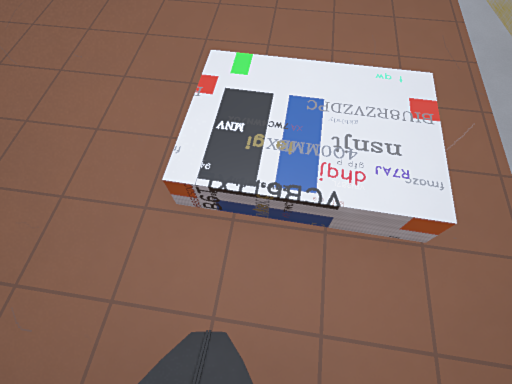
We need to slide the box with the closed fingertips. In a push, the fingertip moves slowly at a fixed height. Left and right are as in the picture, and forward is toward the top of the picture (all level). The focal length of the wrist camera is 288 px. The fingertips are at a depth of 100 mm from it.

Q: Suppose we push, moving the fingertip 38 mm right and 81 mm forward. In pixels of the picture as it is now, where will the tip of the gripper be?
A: (301, 147)

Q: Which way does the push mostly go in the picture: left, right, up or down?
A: up

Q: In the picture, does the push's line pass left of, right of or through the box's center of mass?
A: Through it

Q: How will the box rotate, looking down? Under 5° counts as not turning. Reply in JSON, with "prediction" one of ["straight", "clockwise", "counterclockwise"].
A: {"prediction": "straight"}

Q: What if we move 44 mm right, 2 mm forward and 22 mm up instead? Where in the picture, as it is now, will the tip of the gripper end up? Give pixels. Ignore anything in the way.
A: (353, 331)
